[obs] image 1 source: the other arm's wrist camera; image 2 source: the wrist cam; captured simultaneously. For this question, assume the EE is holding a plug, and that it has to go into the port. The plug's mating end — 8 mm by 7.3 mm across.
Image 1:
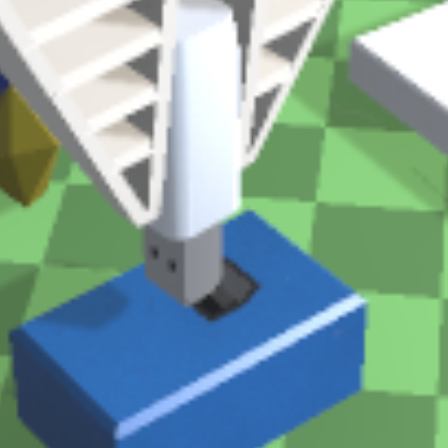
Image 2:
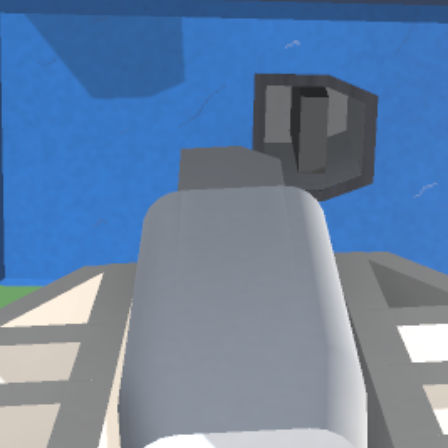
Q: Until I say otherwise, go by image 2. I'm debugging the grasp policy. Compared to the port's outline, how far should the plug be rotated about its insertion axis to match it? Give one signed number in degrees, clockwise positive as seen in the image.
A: 4°

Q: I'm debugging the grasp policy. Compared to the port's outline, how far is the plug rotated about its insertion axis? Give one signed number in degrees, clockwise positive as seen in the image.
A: -4°

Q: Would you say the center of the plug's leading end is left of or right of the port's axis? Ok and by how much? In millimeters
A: left, 6.9 mm

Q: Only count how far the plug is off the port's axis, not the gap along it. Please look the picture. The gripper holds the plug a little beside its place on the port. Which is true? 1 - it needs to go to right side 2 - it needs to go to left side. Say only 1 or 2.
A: 1

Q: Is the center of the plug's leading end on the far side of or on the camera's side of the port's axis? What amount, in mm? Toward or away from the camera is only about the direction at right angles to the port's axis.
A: far side, 1.4 mm

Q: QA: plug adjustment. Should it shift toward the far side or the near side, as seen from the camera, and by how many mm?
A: Near side, 1.4 mm
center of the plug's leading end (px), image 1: [186, 280]
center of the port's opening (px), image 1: [215, 286]
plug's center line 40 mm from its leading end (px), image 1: [179, 17]
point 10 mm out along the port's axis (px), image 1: [214, 228]
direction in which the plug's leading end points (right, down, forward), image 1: [0.05, 0.79, 0.61]
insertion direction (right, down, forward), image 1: [0.05, 0.79, 0.61]
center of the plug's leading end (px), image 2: [232, 196]
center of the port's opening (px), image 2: [314, 138]
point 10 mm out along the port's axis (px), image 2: [325, 181]
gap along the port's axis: 6.5 mm
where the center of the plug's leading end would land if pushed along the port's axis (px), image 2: [231, 167]
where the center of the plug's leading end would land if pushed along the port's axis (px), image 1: [187, 317]

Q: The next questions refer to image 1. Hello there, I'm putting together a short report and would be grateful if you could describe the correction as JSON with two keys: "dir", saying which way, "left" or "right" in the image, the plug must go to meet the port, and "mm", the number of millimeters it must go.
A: {"dir": "right", "mm": 3.7}

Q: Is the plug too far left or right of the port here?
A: left
